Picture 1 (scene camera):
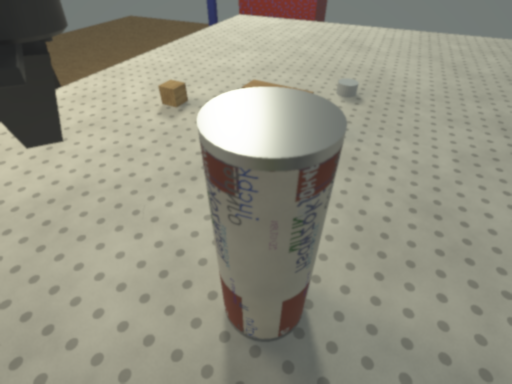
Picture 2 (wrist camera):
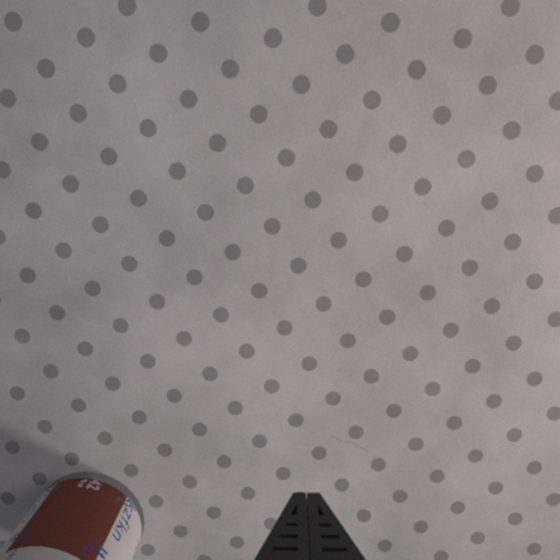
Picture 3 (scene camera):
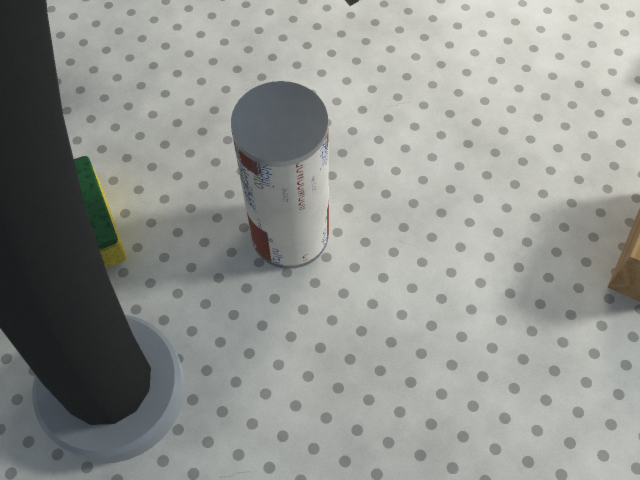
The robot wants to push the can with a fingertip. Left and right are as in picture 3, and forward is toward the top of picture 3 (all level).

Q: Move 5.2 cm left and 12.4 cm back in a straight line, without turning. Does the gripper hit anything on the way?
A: Yes.
